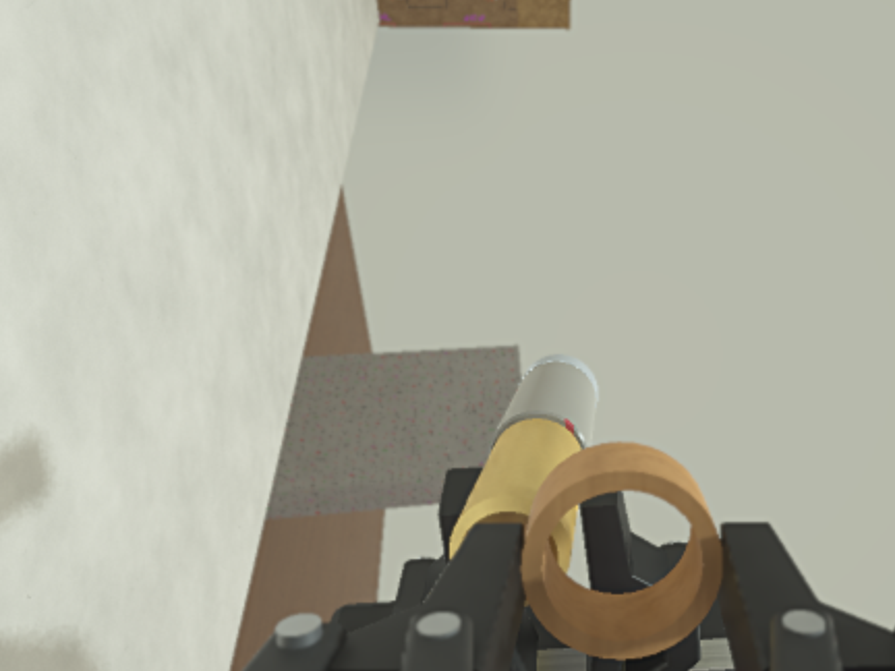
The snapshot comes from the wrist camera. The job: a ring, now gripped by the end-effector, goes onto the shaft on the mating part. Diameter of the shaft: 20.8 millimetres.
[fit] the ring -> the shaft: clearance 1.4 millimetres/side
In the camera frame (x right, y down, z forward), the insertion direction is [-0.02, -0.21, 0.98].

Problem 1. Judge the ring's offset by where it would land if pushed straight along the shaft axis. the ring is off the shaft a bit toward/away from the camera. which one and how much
toward, 9 mm
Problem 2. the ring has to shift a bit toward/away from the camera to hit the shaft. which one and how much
away, 9 mm
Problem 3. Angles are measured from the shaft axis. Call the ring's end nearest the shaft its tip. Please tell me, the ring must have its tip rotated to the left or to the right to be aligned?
To the right.
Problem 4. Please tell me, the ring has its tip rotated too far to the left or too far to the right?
Too far to the left.
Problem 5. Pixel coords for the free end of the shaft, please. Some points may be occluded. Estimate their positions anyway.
(508, 557)
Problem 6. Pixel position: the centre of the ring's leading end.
(619, 527)
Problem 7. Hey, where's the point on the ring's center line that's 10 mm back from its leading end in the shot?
(621, 553)
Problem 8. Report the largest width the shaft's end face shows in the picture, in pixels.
100 px
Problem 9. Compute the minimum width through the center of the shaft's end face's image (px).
91 px
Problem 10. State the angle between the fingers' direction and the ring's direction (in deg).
3°
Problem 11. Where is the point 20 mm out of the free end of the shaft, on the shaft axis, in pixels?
(489, 620)
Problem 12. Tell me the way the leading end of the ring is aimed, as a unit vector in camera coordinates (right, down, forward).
[-0.06, -0.18, 0.98]
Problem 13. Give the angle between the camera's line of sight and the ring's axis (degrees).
23°
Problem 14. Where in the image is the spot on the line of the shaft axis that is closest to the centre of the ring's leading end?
(506, 564)
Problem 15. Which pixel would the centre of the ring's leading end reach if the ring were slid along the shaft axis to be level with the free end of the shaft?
(619, 521)
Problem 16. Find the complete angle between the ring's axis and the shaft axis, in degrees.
3°
